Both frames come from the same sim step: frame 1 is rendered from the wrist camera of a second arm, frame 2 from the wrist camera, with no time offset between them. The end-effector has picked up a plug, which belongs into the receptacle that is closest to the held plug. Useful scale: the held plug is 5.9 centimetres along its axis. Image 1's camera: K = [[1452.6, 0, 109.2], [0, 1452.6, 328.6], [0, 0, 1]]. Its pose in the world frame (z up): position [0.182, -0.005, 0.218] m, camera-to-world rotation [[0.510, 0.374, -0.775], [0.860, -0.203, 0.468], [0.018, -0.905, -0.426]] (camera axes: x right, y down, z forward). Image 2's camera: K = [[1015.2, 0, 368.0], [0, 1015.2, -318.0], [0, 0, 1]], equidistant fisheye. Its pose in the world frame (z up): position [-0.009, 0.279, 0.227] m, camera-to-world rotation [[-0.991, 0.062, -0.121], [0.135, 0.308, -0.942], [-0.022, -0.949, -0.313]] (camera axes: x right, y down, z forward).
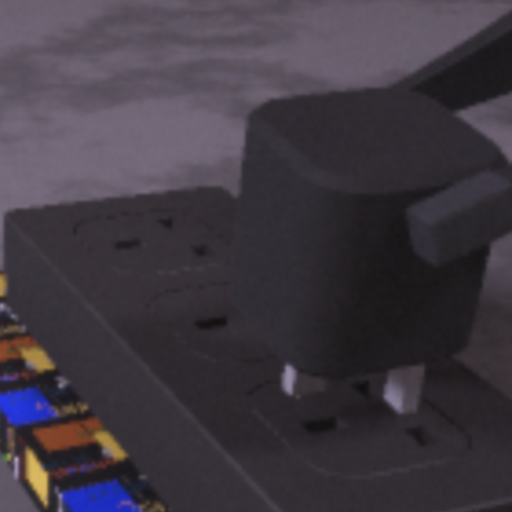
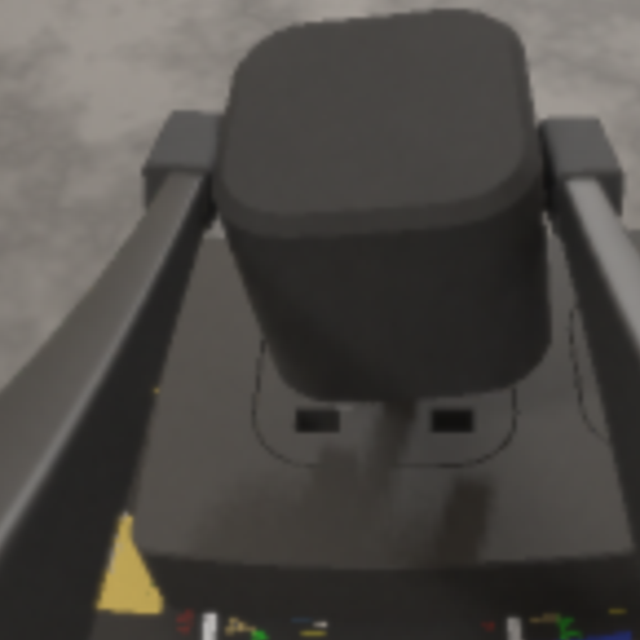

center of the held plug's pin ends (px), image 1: [334, 384]
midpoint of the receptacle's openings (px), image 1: [355, 419]
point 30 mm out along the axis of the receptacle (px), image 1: [369, 289]
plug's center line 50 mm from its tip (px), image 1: [370, 172]
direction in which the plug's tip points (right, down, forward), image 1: [-0.06, 0.85, 0.53]
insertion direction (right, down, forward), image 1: [-0.02, 0.90, 0.43]
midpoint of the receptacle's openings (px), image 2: [385, 375]
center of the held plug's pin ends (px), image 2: [423, 349]
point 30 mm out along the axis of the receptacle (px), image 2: [383, 273]
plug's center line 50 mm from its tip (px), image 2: [382, 149]
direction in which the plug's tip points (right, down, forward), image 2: [0.14, 0.94, 0.30]
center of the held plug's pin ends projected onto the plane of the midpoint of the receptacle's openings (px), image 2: [422, 366]
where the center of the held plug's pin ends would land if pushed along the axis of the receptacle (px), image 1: [332, 407]
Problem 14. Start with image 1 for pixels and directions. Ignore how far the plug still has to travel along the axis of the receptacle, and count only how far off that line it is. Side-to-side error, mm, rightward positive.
-5 mm
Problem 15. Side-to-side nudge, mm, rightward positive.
5 mm
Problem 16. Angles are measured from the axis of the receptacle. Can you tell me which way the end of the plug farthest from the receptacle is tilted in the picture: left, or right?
Right
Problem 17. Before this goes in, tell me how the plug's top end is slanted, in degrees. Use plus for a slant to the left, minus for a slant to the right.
-3°
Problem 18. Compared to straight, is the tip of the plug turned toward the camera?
No
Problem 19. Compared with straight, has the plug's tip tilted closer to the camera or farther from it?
Farther from the camera.
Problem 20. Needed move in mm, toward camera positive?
4 mm
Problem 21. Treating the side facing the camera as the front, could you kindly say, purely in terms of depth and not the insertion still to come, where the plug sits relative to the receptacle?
Behind it
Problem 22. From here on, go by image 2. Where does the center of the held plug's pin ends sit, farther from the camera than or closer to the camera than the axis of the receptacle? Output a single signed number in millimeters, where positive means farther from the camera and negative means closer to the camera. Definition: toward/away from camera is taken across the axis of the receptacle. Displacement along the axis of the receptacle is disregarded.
2
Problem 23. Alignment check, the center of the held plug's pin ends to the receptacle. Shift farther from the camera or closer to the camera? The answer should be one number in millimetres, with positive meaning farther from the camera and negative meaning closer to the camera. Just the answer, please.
-2
